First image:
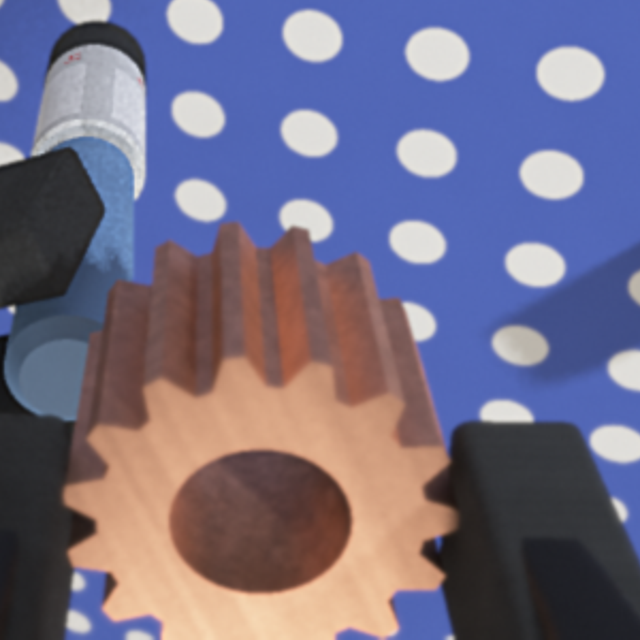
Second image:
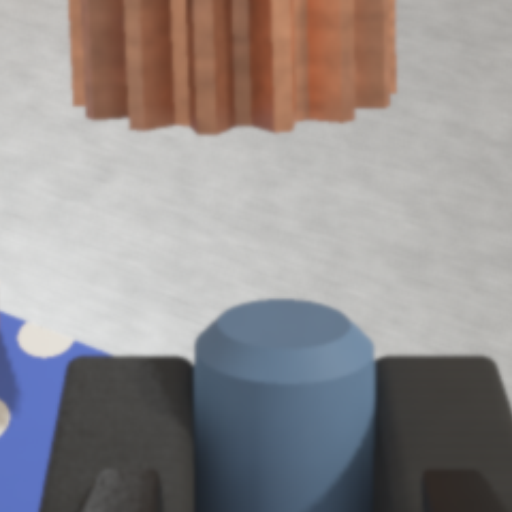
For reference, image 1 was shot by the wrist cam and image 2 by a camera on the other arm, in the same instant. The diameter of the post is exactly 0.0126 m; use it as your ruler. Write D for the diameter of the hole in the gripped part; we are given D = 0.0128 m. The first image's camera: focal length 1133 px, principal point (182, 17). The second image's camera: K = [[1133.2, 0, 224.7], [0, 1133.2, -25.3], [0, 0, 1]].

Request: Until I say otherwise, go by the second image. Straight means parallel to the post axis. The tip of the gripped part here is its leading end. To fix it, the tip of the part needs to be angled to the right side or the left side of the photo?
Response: It needs to be angled to the left side.
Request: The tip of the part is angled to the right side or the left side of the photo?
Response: It is angled to the right side.
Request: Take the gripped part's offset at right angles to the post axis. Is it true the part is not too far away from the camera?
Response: No
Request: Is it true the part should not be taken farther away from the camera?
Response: Yes
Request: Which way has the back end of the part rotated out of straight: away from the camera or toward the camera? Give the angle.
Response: Toward the camera, 3°
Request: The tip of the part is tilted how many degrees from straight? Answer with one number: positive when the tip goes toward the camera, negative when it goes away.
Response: -3°
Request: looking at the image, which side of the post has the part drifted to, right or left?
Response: left
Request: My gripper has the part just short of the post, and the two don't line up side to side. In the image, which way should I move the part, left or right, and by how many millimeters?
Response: Right, 3.9 mm
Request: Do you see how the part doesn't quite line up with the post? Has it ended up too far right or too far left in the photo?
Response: It's ended up too far left.
